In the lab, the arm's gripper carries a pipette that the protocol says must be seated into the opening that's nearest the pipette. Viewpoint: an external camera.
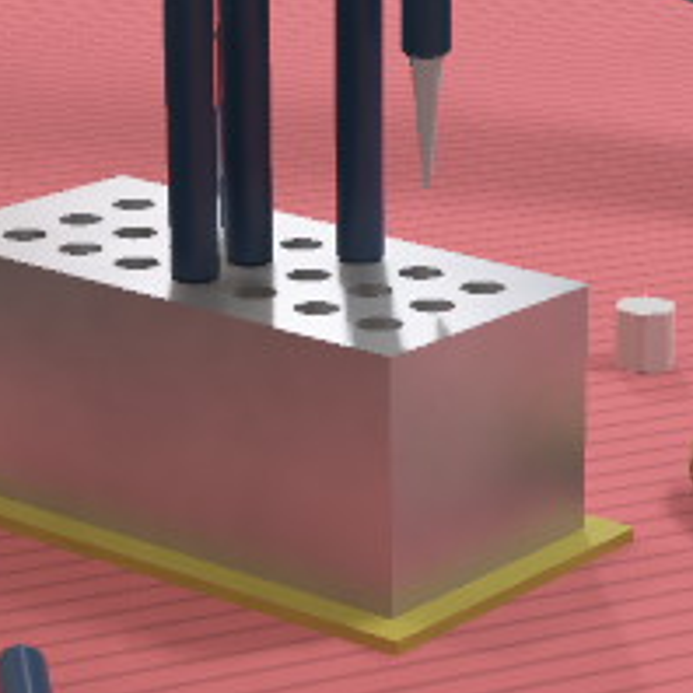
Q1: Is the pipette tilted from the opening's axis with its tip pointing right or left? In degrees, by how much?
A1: 0°

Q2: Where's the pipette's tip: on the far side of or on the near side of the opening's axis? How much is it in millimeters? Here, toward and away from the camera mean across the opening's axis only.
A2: Can't tell exactly from this view: somewhere between 6 mm to the near side and 5 mm to the far side. A closer look or another angle would help.

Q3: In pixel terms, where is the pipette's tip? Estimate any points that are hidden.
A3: x=426, y=189

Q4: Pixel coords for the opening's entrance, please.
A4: x=420, y=272

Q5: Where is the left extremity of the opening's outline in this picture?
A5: x=397, y=272

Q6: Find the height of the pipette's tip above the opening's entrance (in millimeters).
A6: 19 mm

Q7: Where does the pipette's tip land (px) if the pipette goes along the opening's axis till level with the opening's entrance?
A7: x=426, y=276
